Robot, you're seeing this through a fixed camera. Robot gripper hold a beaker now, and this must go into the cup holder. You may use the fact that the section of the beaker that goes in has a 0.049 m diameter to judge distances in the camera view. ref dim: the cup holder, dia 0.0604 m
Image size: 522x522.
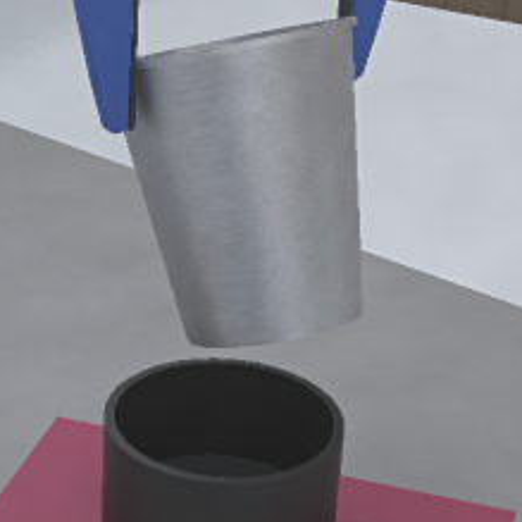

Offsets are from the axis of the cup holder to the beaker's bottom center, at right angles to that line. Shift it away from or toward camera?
Toward
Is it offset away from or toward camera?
Away
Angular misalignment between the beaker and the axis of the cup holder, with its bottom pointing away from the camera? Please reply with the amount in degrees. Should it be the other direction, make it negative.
-17
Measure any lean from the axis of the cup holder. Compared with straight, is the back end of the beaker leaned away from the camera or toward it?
Away from the camera
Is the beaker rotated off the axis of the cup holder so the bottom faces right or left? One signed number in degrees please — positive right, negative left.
13
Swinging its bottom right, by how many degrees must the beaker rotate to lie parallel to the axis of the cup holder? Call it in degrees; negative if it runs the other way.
-13
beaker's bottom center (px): (274,325)
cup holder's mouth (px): (223,416)
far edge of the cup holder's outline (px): (228,363)
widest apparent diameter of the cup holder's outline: 220 px
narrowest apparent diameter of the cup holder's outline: 113 px
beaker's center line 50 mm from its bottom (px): (244,148)
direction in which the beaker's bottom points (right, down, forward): [0.19, 0.97, 0.17]
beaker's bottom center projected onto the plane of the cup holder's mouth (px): (269,387)
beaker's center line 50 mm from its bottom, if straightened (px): (287,158)
